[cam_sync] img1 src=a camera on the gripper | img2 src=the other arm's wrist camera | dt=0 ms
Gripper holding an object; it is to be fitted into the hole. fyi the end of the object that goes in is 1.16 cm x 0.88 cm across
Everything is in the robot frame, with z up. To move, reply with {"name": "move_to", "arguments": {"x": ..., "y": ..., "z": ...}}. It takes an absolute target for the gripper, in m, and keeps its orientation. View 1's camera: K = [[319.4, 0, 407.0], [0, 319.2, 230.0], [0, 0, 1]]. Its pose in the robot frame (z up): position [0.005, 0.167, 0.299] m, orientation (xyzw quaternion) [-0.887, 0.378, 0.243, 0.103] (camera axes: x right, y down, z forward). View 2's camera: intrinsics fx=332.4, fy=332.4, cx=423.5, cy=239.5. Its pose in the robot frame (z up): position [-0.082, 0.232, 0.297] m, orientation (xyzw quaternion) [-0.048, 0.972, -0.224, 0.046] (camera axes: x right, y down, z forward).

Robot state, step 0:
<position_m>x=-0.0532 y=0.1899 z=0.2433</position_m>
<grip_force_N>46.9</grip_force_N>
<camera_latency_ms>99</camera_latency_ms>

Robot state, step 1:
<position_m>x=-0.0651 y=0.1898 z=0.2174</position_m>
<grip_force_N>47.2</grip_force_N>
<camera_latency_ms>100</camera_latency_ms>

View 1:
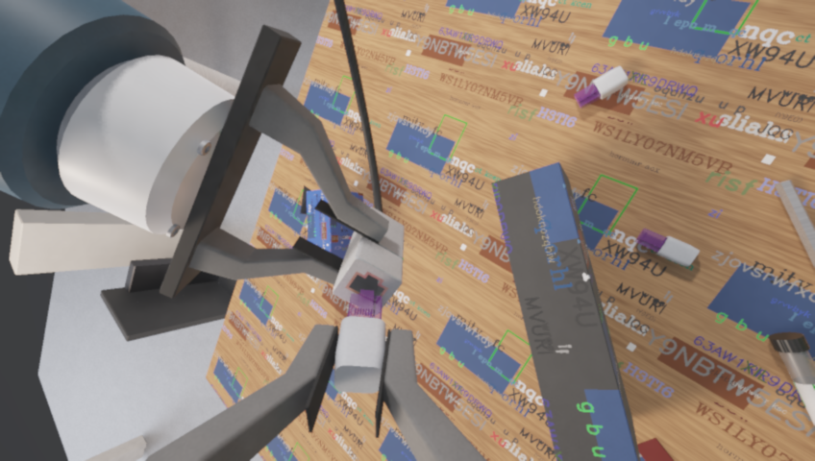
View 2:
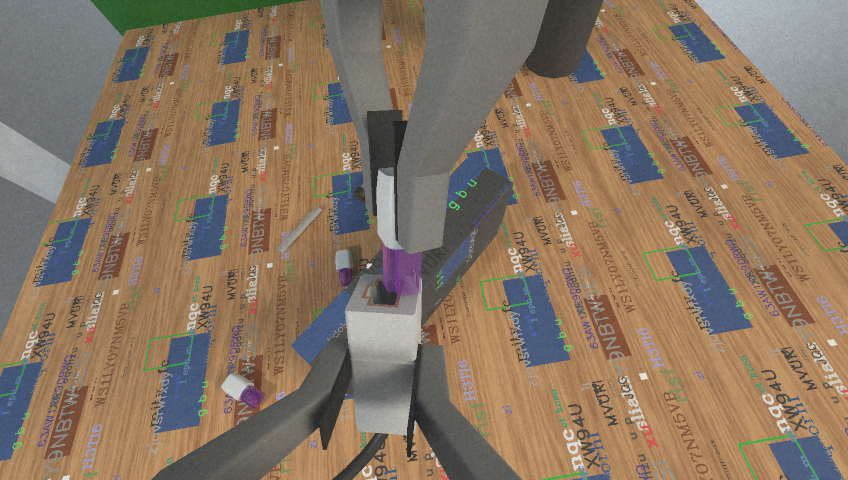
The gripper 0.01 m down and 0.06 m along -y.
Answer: {"name": "move_to", "arguments": {"x": -0.0651, "y": 0.1298, "z": 0.2074}}

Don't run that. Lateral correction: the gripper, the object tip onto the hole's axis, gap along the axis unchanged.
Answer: {"name": "move_to", "arguments": {"x": -0.0604, "y": 0.1920, "z": 0.2192}}

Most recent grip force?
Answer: 47.2 N
